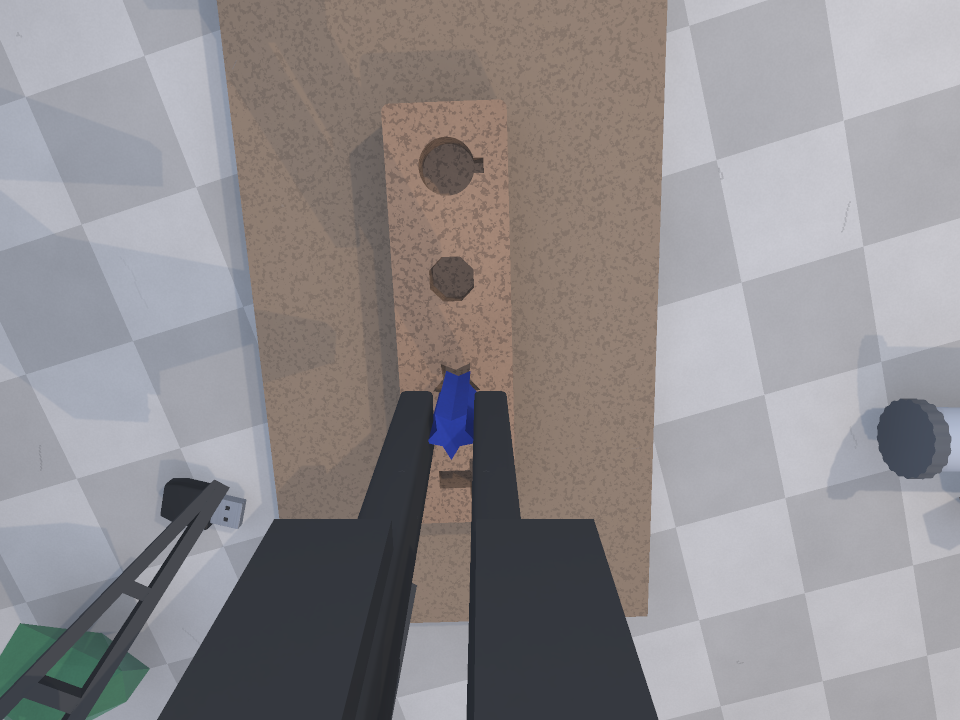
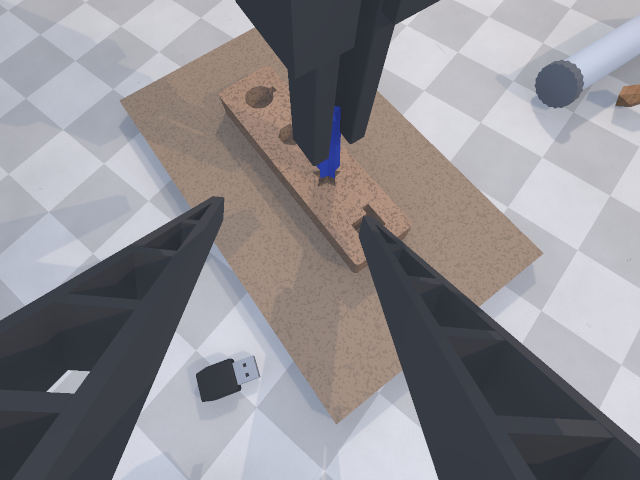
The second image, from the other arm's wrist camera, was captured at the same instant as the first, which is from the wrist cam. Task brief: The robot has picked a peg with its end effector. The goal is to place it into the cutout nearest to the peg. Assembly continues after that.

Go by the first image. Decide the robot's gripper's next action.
Turn the peg 2° counterclockwise, as seen from its rear end. Shift the peg 1.0 mm left. Then push it straight in.
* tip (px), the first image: [458, 386]
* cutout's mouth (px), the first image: [456, 383]
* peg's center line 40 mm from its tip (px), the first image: [452, 425]
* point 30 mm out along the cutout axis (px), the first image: [451, 408]
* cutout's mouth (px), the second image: [326, 175]
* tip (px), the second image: [327, 169]
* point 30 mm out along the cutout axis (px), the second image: [325, 144]
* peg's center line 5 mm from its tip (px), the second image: [327, 165]
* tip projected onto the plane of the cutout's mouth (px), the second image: [328, 174]
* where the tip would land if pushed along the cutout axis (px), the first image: [459, 382]
